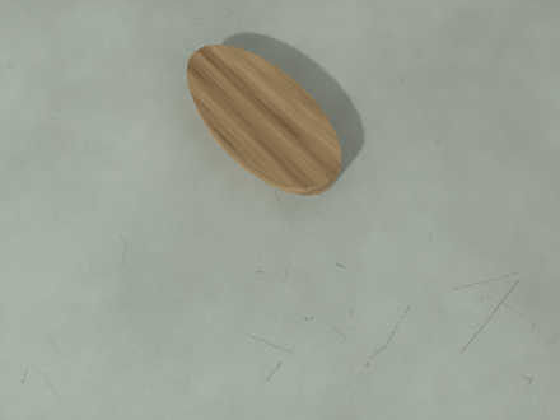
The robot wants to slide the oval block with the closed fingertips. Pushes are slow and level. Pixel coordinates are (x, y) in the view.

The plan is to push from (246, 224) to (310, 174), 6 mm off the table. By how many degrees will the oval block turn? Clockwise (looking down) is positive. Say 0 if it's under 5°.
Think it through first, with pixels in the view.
In the view, it goes mostly right.
The center of mass is at (261, 117).
The push's line passes below the center of mass.
Pushing right, below the center of mass, turns it counterclockwise.
Answer: -30
